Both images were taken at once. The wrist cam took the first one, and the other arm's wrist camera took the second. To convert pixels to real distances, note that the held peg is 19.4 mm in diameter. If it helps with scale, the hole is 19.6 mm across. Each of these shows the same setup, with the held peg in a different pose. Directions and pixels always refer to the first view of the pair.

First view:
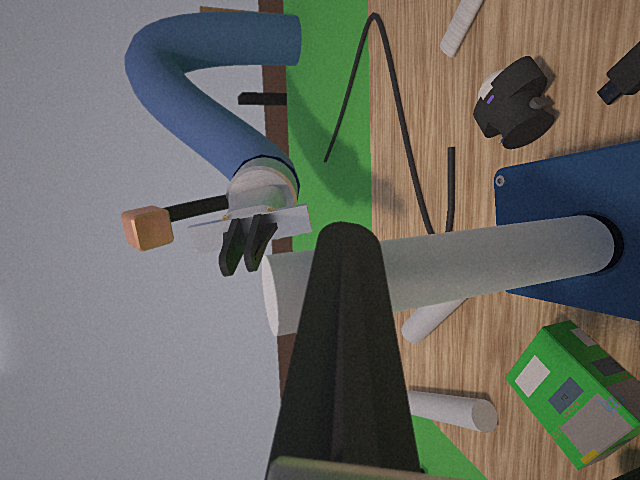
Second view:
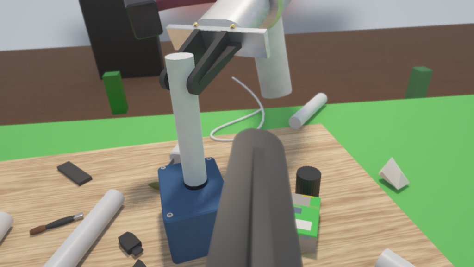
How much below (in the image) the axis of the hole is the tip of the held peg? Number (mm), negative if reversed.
0.0
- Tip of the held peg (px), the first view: (581, 244)
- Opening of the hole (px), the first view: (588, 243)

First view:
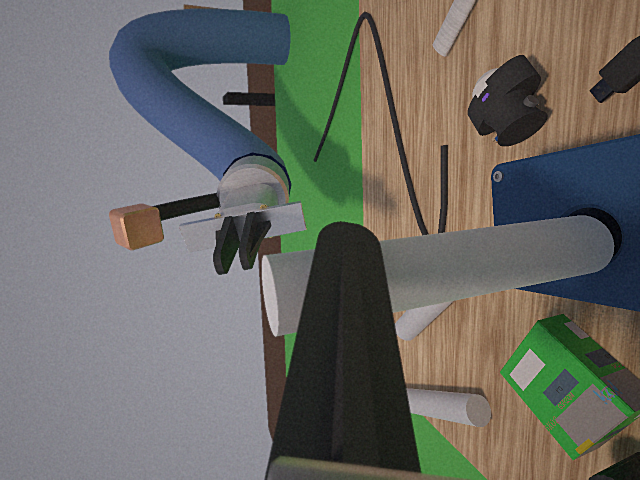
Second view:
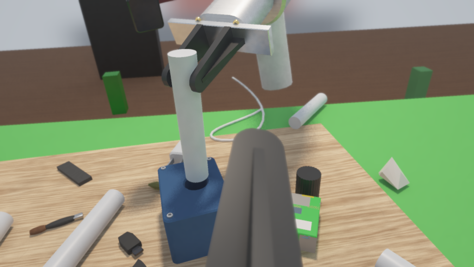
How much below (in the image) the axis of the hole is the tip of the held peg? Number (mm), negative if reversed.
2.4
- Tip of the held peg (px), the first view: (581, 244)
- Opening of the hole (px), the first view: (586, 236)

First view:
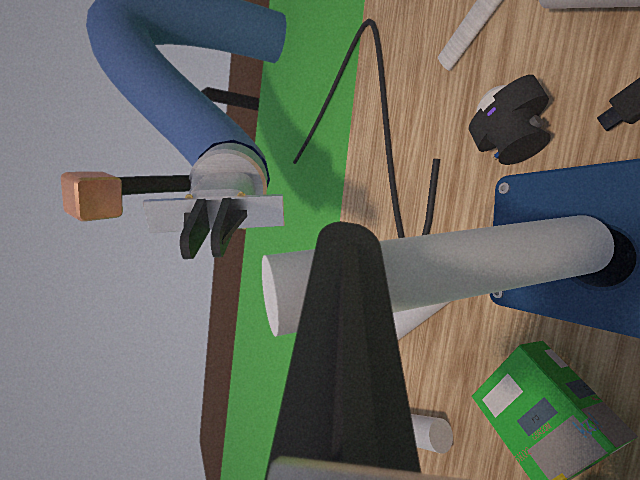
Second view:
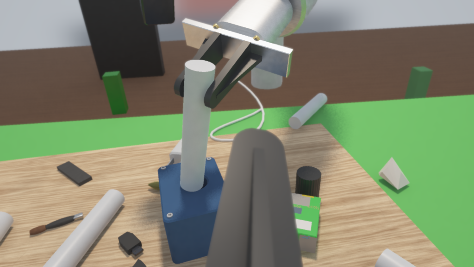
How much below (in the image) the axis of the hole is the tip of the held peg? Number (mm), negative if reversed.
-4.0
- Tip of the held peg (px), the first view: (581, 244)
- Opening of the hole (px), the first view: (596, 257)

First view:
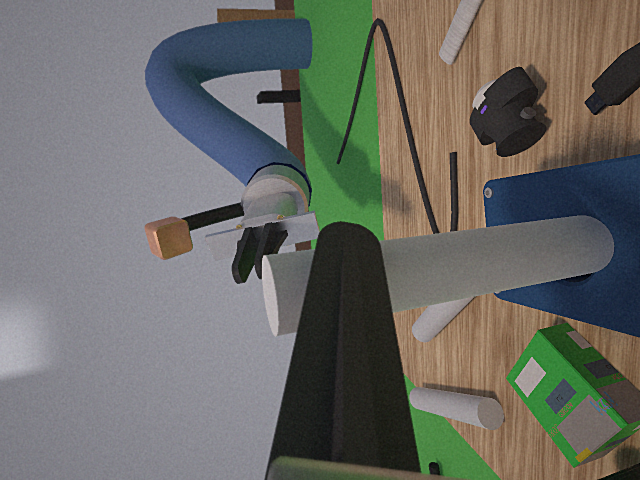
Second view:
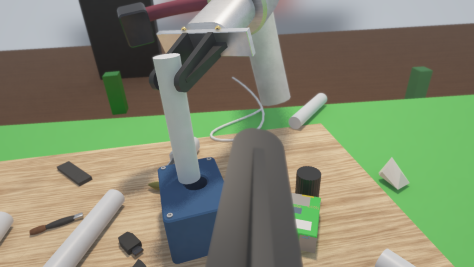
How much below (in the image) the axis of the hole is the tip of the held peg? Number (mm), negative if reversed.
-2.7
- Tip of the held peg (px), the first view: (581, 244)
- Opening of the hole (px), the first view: (565, 255)

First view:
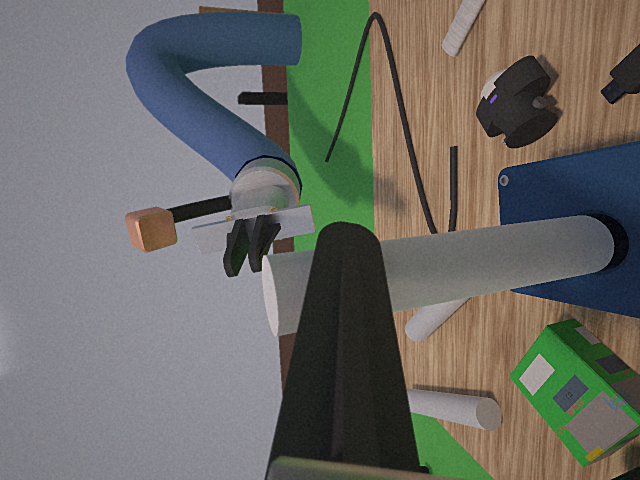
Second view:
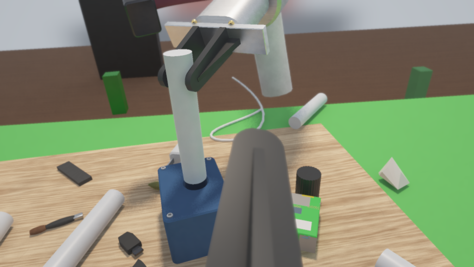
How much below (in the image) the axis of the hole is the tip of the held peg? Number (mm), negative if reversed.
0.0
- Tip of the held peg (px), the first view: (581, 244)
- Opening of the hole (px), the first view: (592, 242)
